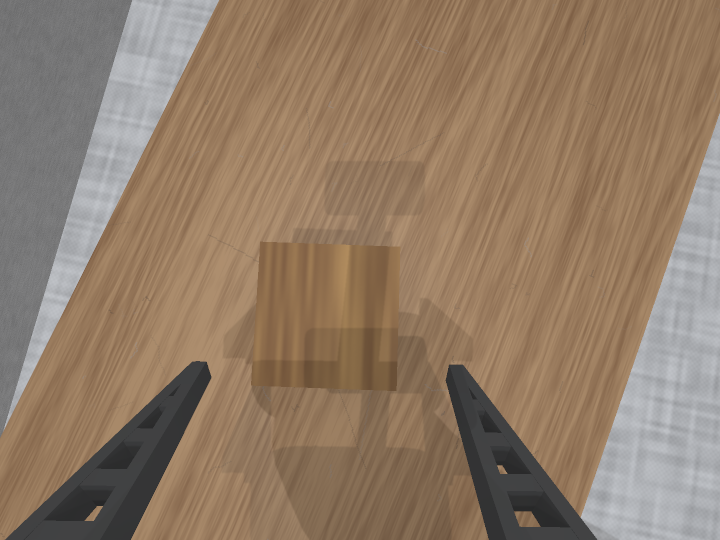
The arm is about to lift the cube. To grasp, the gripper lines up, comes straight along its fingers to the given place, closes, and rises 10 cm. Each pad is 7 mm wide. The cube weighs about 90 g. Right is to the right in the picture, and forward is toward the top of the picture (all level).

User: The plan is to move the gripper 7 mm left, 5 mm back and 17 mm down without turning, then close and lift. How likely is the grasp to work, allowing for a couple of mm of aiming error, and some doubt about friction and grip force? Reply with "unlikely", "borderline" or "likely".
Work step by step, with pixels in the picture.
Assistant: Open fingertips: (212, 371) and (416, 374)
Their height above the table: 49 mm
Way in: clear.
The fingers overlap it by 6 mm from their tips.
Width at the pads: 53 mm
Once gripped, the pads press on it head-on.
Weight: about 90 g
Center of mass: (333, 311)
The pads can hold that.
Answer: likely

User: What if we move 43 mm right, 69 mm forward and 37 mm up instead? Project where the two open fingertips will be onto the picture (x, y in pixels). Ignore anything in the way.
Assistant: (335, 94) and (676, 98)

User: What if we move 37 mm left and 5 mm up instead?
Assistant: (82, 373) and (331, 376)

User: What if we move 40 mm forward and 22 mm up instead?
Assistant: (175, 234) and (466, 237)

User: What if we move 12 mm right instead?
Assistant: (244, 369) and (482, 372)
